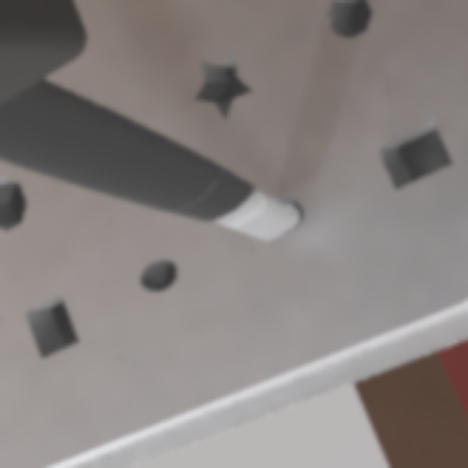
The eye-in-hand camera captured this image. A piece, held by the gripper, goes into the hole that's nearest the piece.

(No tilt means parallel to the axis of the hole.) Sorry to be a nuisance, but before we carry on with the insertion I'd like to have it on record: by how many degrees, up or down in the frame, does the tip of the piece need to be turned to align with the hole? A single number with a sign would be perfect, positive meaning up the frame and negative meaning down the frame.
+16°
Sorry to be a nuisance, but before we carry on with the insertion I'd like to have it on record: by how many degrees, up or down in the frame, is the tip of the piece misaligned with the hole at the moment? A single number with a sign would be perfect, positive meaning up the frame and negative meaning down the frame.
-16°
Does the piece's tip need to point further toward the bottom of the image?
No
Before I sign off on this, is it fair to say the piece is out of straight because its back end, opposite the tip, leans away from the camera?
Yes
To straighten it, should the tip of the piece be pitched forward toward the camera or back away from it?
The tip should be pitched back away from the camera.
